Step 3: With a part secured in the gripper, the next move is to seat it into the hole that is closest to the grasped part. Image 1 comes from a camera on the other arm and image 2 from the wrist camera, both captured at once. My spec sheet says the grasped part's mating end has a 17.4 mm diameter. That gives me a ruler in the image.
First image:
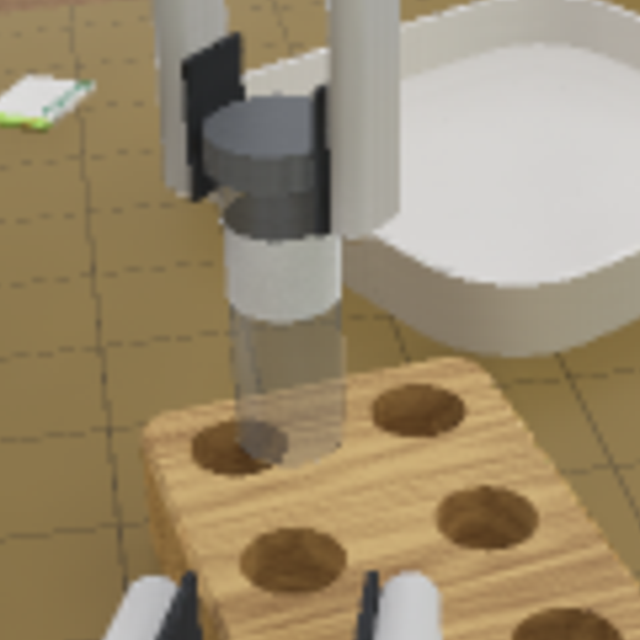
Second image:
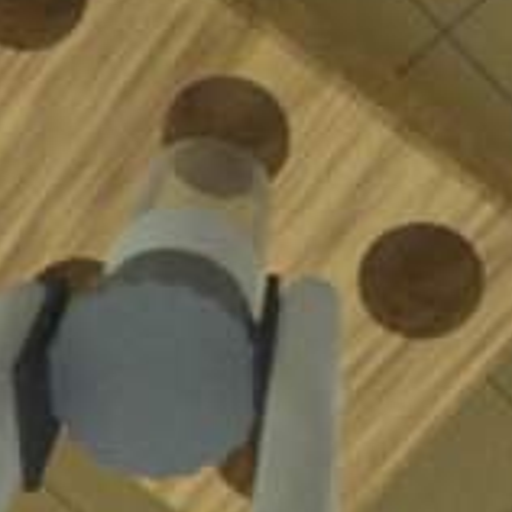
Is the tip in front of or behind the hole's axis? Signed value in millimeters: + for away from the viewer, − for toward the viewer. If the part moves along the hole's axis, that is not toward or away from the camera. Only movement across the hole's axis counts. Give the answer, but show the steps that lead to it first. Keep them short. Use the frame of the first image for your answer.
The first image: tip at (291, 437), hole at (293, 560)
The second image: tip at (207, 199), hole at (225, 137)
Let g be the gap along the axis, d the offset away from the first image's camera, and s the offset to the right in the first image
s ≈ 0.7 mm
In the first image it looks 19.8 mm out along the axis: 0.78 g + 0.63 d = 19.8
In the second image it looks 0.0 mm across the axis (right is positive): 0.8 d - 0.59 s = 0.0
Solving: g = 25.0 mm, d = 0.5 mm
Answer: 0.5
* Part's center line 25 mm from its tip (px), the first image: (285, 304)
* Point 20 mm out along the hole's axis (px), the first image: (288, 465)
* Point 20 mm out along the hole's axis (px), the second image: (212, 181)
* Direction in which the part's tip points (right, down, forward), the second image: [0.08, -0.32, 0.94]
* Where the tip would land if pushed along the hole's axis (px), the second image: (224, 142)
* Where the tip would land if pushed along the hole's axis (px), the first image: (297, 558)
